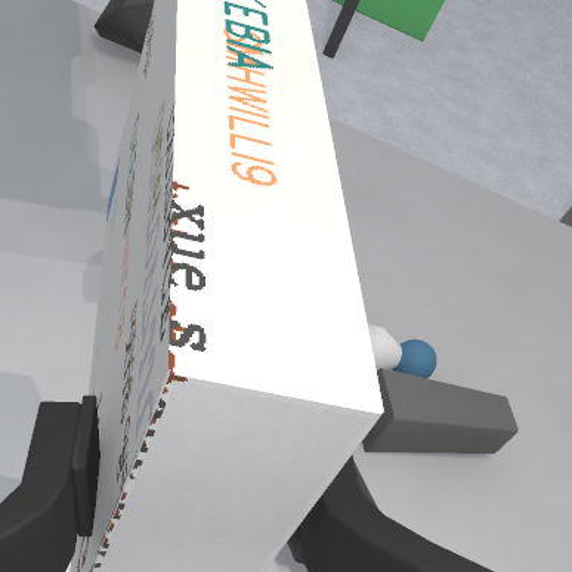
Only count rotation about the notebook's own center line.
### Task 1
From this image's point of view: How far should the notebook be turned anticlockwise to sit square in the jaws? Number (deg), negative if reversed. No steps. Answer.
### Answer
+15
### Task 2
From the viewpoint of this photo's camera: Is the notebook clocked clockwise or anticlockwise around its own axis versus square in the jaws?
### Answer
clockwise
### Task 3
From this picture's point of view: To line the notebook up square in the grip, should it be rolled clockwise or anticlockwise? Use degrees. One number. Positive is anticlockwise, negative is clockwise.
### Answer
+15
